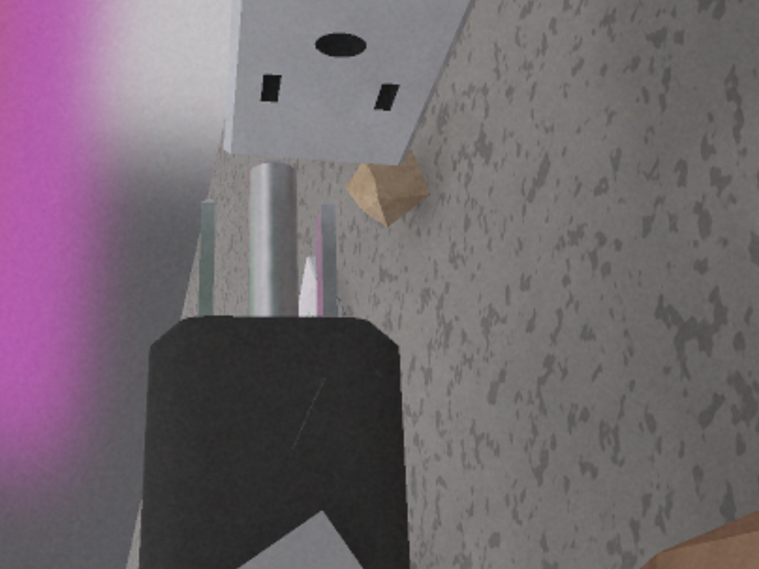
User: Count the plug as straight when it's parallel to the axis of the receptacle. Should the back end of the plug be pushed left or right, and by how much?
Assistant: Left, 3°

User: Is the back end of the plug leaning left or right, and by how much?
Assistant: Right, 3°

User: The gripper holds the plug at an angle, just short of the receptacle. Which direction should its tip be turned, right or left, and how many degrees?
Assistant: Right, 3 degrees

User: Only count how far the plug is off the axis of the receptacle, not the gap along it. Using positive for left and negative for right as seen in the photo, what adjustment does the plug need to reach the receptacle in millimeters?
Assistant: -6.2 mm

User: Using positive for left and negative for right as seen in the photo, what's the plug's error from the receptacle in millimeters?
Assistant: +6.2 mm

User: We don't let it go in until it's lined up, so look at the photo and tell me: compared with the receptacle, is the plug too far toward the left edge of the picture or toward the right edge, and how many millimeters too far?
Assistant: Toward the left edge, 6.2 mm

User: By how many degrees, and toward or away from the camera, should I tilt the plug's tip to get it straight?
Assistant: 4 degrees, toward the camera.

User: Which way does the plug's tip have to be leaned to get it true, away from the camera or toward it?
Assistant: Toward

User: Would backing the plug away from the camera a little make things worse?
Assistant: Yes

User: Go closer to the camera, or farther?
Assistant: Closer.

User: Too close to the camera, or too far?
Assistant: Too far.
